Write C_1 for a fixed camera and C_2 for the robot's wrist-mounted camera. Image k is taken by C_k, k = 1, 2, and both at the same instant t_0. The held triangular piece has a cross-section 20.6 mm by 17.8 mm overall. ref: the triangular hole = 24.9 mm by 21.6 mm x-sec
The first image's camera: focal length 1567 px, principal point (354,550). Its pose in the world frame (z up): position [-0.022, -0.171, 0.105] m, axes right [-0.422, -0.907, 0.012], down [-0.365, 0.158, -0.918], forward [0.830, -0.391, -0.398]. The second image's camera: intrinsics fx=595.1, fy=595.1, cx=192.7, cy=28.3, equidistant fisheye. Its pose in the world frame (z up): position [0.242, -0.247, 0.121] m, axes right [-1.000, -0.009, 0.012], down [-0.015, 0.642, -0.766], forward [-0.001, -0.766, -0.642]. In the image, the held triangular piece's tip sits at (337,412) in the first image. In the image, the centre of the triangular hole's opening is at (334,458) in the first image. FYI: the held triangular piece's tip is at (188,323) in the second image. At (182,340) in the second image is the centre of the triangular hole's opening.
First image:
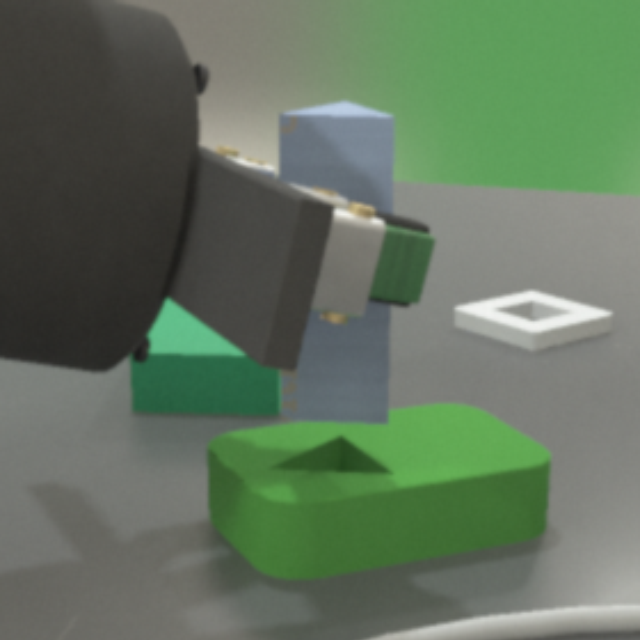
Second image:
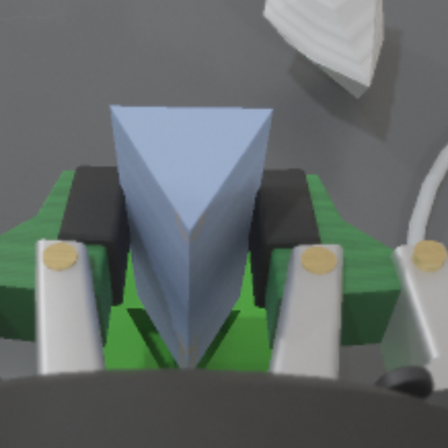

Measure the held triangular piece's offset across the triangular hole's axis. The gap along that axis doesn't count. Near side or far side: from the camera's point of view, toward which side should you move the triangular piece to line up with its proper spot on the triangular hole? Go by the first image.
Far side
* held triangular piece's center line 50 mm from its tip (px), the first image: (339,149)
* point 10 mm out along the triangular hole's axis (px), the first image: (334,410)
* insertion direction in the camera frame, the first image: [-0.01, 0.92, 0.40]
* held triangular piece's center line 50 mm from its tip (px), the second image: (190,178)
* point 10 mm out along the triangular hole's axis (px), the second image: (182,323)
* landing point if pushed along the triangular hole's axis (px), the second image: (187,339)
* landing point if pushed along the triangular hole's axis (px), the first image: (337,460)
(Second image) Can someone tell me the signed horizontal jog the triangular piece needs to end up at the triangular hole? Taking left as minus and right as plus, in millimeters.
-1.1 mm
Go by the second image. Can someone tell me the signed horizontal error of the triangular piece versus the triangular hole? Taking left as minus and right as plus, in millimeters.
+1.1 mm
